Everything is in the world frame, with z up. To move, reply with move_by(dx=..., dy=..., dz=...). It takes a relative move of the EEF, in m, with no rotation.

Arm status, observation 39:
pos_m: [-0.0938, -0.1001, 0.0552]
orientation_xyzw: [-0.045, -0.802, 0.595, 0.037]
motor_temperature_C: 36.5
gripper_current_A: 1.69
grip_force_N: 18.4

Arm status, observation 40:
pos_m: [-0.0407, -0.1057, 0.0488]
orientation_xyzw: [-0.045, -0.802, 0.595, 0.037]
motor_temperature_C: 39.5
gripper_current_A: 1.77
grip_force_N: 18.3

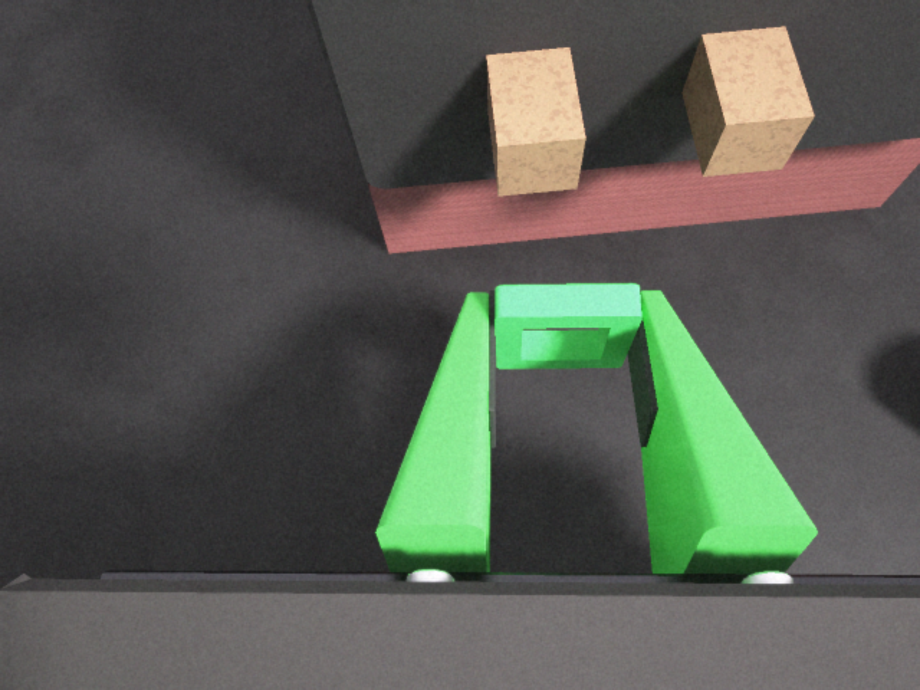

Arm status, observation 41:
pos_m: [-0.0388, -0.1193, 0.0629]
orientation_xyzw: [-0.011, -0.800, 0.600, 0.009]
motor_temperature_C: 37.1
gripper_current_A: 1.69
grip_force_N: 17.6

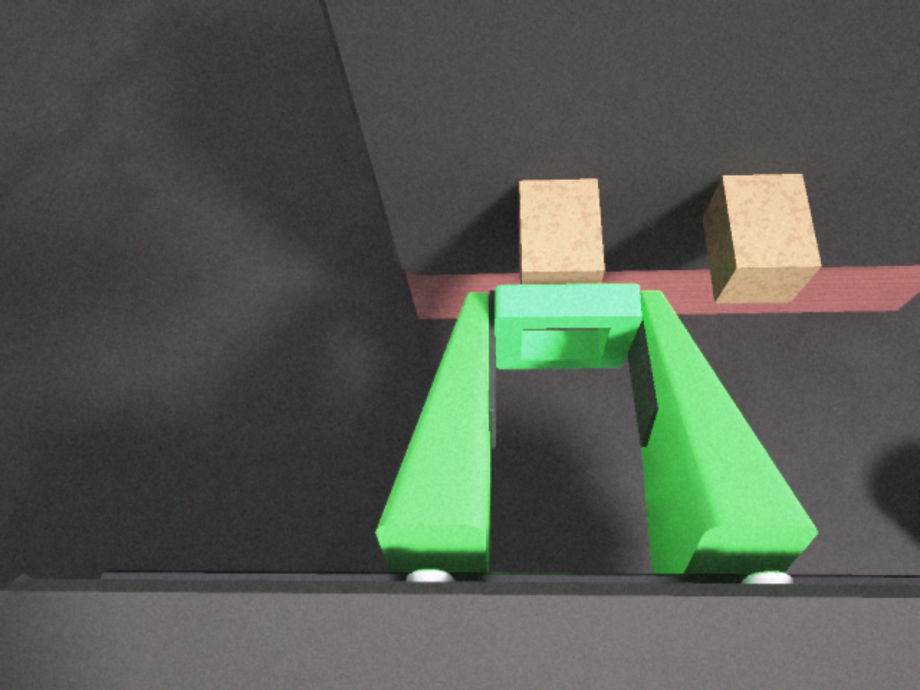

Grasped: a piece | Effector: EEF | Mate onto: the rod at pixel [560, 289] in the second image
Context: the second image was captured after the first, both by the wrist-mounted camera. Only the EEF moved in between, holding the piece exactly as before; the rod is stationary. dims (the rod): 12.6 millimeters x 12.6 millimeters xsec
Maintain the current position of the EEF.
move_by(dx=0.0000, dy=0.0000, dz=0.0000)

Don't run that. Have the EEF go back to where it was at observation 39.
move_by(dx=-0.0550, dy=0.0192, dz=-0.0077)
